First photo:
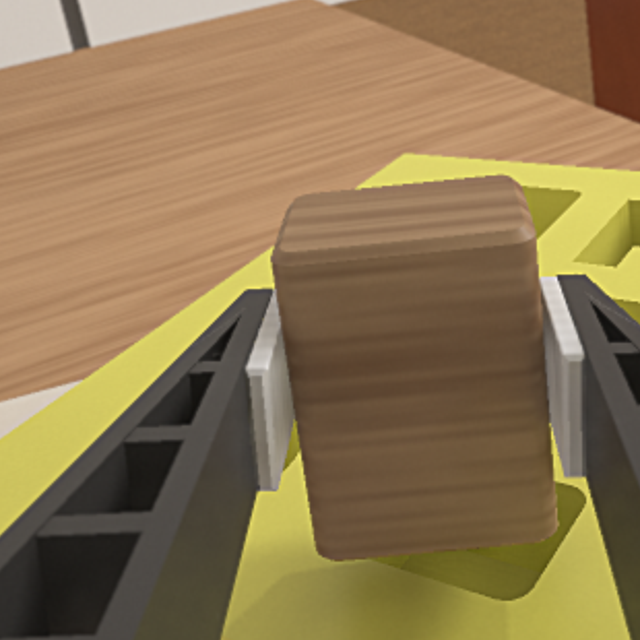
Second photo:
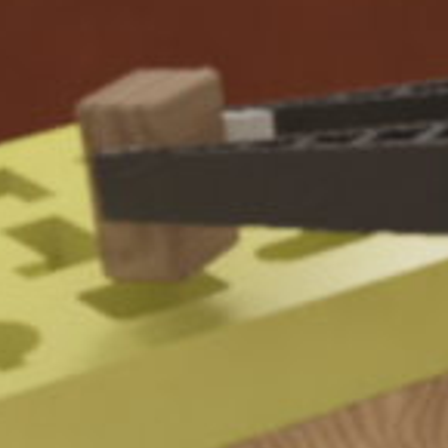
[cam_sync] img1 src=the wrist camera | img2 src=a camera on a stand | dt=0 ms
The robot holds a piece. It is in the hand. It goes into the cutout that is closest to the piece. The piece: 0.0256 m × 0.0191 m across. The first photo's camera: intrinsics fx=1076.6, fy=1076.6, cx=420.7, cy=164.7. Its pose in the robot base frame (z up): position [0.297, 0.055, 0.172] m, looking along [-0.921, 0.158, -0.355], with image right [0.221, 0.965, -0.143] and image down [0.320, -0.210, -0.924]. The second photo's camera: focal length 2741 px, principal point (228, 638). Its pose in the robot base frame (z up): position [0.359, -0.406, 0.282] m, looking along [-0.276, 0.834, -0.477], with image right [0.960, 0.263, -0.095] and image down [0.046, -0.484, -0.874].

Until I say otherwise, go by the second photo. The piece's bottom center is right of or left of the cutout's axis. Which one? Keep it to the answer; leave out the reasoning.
Right
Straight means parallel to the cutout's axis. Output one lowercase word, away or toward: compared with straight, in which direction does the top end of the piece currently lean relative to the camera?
away
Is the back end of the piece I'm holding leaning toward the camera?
No.
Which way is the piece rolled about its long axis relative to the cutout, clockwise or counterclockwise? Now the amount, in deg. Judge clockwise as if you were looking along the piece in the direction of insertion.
32° counterclockwise
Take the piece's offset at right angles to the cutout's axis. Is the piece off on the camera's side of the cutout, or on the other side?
the camera's side
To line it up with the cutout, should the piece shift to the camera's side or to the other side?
the other side
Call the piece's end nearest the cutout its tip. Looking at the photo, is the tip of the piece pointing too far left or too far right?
It's pointing too far right.
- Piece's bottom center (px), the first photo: (435, 503)
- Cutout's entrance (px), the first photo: (457, 516)
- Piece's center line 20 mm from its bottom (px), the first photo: (417, 341)
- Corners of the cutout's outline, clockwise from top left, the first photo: (407, 445), (594, 490), (521, 607), (319, 543)
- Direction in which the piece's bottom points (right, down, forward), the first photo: [0.10, 0.95, 0.30]
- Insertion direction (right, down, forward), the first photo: [0.14, 0.92, 0.35]
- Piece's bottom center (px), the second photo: (172, 262)
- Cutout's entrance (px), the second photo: (153, 291)
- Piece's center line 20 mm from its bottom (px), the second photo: (158, 162)
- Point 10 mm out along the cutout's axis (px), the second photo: (147, 243)
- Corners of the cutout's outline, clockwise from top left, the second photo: (69, 295), (186, 260), (237, 287), (118, 323)
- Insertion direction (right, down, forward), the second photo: [0.09, 0.87, 0.48]
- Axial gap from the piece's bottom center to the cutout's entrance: 7 mm
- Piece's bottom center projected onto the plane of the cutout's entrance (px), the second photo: (176, 297)
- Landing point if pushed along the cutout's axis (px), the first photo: (444, 555)
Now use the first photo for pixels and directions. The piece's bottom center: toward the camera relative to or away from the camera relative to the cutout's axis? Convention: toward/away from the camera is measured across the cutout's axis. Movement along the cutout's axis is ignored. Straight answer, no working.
Toward
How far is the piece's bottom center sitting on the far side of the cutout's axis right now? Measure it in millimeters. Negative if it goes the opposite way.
-6
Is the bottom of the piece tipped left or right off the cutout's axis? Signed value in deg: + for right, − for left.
-3
